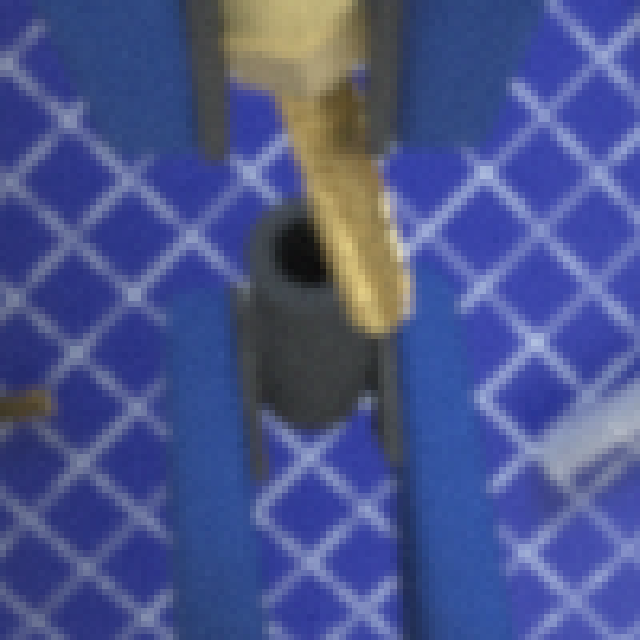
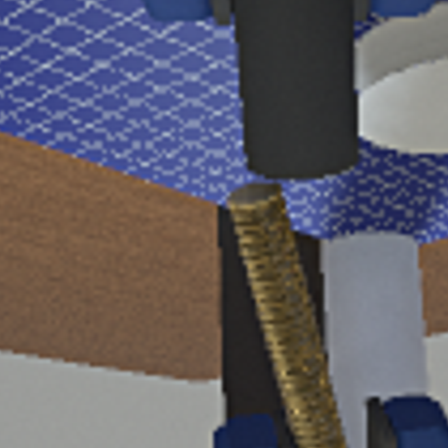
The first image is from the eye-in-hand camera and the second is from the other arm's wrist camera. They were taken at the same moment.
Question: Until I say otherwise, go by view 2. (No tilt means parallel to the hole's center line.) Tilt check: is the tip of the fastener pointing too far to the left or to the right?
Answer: left
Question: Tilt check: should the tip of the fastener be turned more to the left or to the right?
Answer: right
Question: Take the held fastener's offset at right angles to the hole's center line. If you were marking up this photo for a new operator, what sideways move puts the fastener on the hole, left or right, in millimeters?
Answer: Right, 5.3 mm
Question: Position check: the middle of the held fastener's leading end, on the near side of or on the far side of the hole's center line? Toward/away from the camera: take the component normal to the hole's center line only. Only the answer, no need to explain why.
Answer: Near side
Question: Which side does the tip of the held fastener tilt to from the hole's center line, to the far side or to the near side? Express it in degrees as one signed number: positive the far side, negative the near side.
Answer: -4
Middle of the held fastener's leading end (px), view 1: [379, 303]
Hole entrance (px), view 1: [312, 250]
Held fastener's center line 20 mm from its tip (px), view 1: [344, 185]
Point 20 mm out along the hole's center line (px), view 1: [311, 137]
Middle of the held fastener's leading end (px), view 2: [253, 191]
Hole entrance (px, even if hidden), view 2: [302, 164]
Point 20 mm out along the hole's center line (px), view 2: [313, 333]
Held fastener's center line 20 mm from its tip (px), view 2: [297, 355]
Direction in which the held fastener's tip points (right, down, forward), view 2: [-0.22, -0.89, -0.39]
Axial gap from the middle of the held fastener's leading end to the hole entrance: 0.6 mm
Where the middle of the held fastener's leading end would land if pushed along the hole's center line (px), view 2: [253, 185]
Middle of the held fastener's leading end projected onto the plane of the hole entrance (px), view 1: [379, 306]
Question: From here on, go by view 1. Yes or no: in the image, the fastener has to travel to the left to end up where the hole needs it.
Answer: Yes
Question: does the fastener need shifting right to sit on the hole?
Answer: no
